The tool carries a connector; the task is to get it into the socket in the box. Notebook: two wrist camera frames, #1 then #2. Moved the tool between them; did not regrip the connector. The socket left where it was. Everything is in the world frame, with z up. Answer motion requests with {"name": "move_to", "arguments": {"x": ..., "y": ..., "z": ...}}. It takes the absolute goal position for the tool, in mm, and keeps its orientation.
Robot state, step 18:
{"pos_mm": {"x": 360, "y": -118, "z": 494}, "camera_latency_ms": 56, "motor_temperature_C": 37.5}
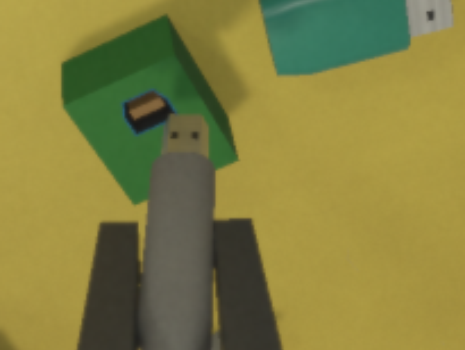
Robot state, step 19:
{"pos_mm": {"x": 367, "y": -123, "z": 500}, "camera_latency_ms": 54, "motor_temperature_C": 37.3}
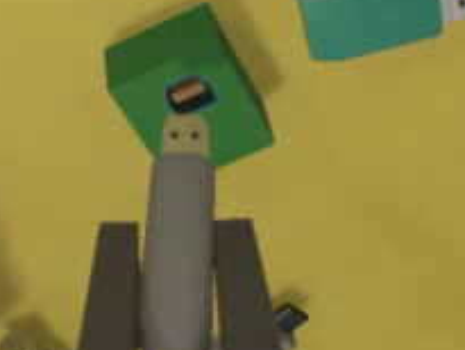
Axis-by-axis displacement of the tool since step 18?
{"x": 7, "y": -5, "z": 6}
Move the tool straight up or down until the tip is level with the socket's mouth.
{"name": "move_to", "arguments": {"x": 367, "y": -123, "z": 486}}
